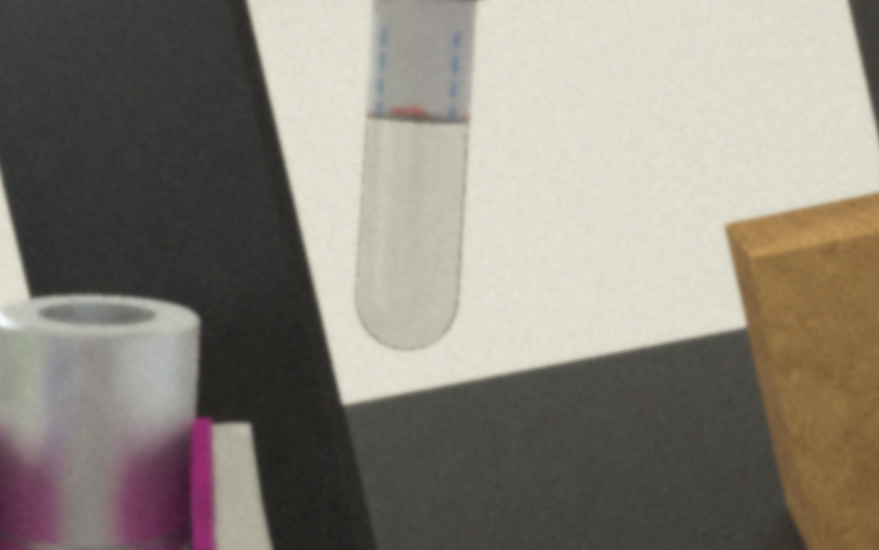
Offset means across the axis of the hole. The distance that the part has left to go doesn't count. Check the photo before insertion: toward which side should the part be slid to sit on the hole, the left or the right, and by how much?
The left, 29 mm
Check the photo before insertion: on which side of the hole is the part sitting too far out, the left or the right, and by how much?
The right, 29 mm
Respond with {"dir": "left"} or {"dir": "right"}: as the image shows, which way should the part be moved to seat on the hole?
{"dir": "left"}
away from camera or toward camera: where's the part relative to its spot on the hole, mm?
toward camera, 12 mm
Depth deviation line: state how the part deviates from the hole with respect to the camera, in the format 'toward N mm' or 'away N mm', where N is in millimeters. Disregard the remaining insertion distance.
toward 12 mm
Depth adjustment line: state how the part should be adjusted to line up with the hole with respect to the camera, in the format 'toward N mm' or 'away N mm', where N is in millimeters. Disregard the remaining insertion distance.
away 12 mm
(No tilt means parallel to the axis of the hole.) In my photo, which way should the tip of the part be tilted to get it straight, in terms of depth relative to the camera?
Away from the camera
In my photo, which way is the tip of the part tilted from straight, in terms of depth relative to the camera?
Toward the camera
